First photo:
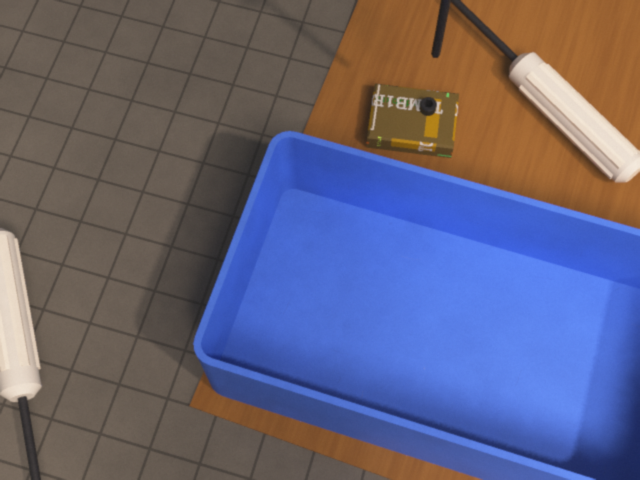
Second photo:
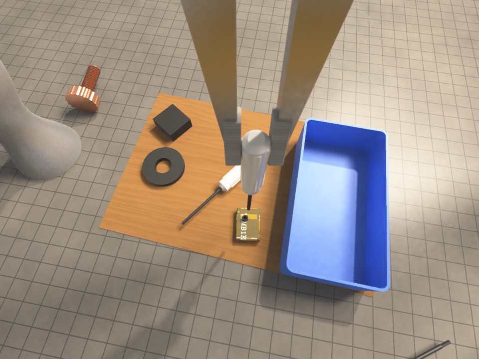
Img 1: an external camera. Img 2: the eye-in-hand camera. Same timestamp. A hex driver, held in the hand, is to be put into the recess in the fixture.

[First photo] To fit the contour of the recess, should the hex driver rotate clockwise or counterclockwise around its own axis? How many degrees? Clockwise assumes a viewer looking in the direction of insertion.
Unclear from this view: somewhere between 17° clockwise and 15° counterclockwise. A closer look or another angle would help.

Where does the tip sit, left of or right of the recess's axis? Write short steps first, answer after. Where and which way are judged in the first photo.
Tip at x=435, y=54, recess at x=428, y=103
Gap along the axis ≈ 39.7 mm
Pushed straight in, it lands at x=425, y=108
Its miss has a component of 2.5 px left
Scale that way ≈ 2.4 px/mm
Offset = 2.5 / 2.4 = 1.0 mm
=> left

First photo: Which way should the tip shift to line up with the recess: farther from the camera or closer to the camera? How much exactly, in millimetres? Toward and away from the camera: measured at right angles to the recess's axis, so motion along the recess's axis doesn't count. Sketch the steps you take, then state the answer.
The first photo: tip at x=435, y=54, recess at x=428, y=103
The second photo: tip at x=248, y=209, recess at x=245, y=217
Let g be the gap along the axis, d the offset away from the first photo's camera, and s the offset to the right in the first photo
s ≈ -1.0 mm
In the first photo it looks 18.3 mm out along the axis: 0.52 g + 0.86 d = 18.3
In the second photo it looks 2.6 mm across the axis (right is positive): -1.0 d + 0.01 s = 2.6
Solving: g = 39.5 mm, d = -2.6 mm
=> farther, 2.6 mm
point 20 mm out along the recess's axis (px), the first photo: x=433, y=77
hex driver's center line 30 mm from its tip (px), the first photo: x=444, y=6
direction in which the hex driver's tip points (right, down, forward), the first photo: [0.00, 0.37, 0.93]
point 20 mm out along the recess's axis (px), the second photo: x=245, y=213
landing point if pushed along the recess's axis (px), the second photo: x=247, y=218
